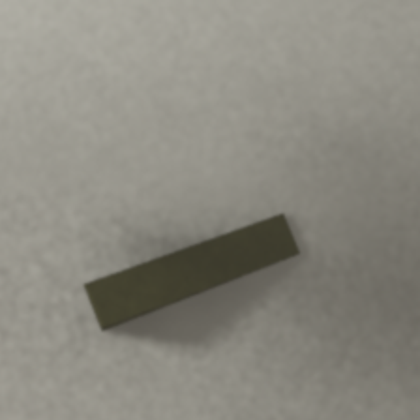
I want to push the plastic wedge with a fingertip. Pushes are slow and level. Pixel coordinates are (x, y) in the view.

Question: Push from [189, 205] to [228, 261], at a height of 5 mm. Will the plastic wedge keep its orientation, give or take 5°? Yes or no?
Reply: No
